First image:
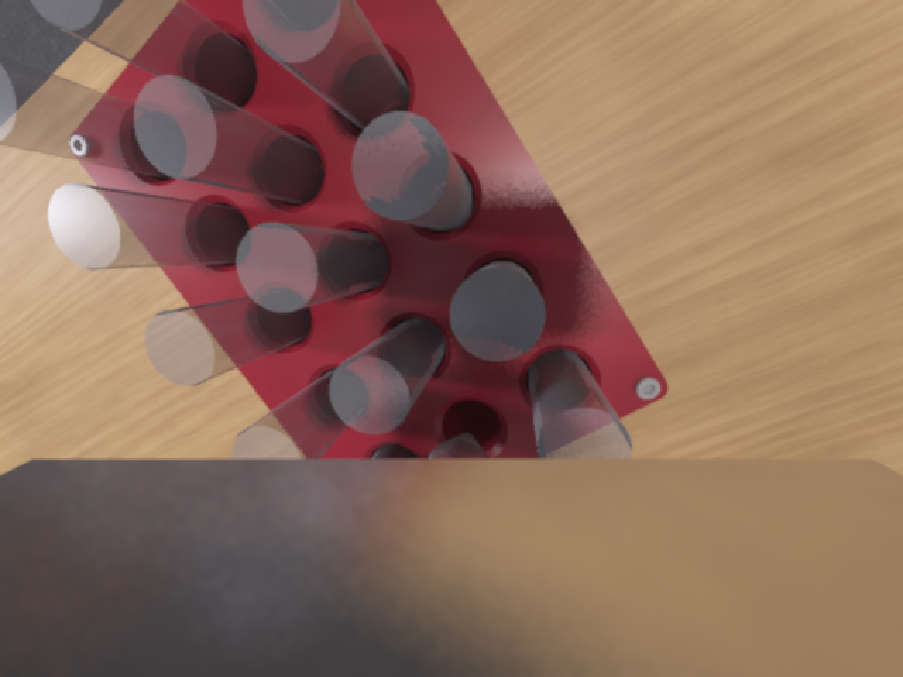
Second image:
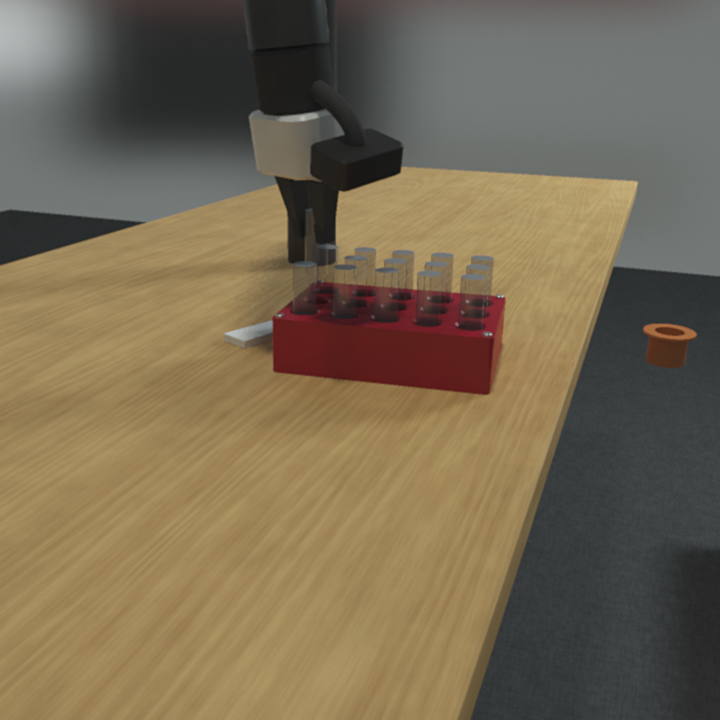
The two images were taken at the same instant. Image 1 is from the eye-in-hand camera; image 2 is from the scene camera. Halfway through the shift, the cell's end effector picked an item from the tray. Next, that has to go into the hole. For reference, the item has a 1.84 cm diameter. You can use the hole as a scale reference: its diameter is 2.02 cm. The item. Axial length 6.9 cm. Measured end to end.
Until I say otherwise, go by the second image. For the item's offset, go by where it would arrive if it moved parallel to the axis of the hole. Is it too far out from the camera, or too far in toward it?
Too far out from the camera, 1 mm.
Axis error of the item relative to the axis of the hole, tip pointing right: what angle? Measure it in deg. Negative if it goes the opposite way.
0
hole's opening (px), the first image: [470, 430]
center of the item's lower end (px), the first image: [466, 439]
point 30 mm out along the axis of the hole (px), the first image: [457, 488]
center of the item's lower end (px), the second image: [317, 294]
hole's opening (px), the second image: [316, 300]
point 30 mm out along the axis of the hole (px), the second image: [316, 264]
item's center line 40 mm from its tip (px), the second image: [316, 246]
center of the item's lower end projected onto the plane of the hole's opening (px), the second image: [317, 299]
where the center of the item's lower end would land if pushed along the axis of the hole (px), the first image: [468, 431]
